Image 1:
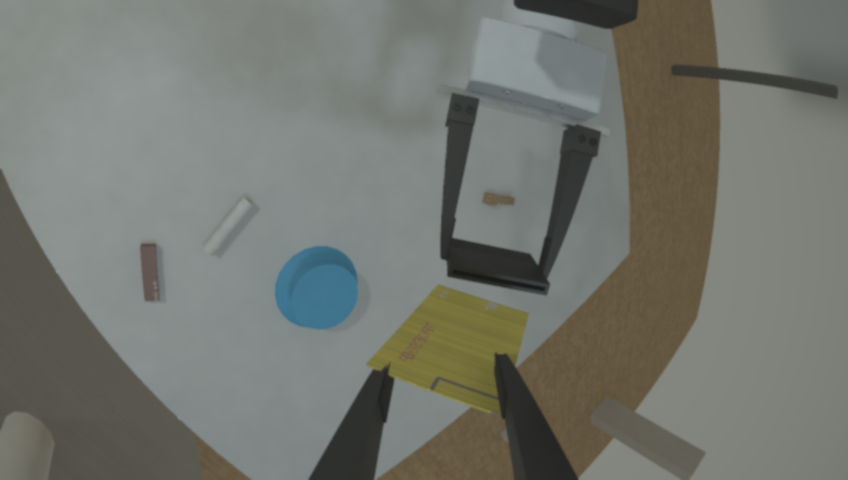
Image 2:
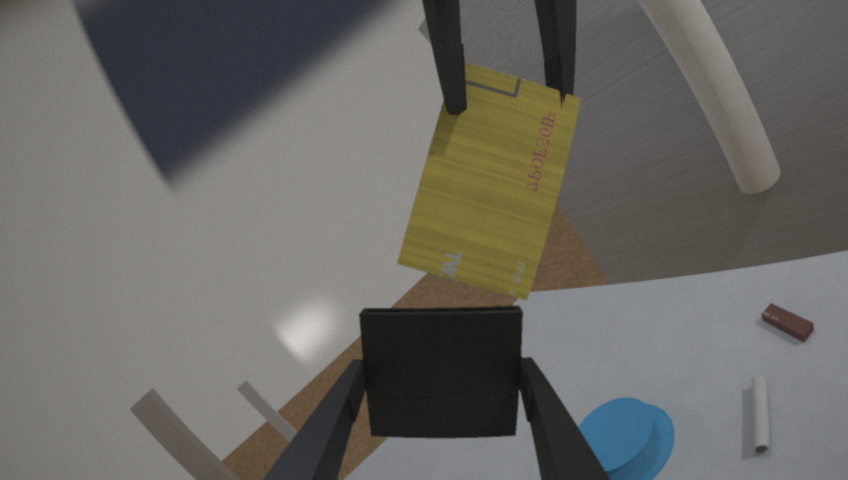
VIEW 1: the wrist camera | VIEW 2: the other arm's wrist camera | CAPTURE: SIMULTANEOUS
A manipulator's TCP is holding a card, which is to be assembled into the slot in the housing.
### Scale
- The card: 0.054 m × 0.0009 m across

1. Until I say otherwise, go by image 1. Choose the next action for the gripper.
Swing the card's rear end 17° right and 6° farther from the camera, pivoting on its tip. Shift the card 12 mm right and 4 mm closer to the camera. Then guide it straight in.
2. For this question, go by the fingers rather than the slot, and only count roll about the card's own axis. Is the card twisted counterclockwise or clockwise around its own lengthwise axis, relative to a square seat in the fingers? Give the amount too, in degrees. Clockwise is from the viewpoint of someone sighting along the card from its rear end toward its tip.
clockwise, 15°
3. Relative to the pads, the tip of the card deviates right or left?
right
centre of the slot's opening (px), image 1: (500, 280)
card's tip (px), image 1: (482, 299)
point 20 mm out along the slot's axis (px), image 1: (505, 295)
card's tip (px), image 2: (462, 282)
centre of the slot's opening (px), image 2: (440, 310)
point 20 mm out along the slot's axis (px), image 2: (439, 257)
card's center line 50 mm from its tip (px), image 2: (497, 160)
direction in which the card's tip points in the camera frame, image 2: [-0.27, 0.96, 0.08]
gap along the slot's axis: 8 mm
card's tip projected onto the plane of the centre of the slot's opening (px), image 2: (463, 302)
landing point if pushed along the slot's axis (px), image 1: (481, 293)
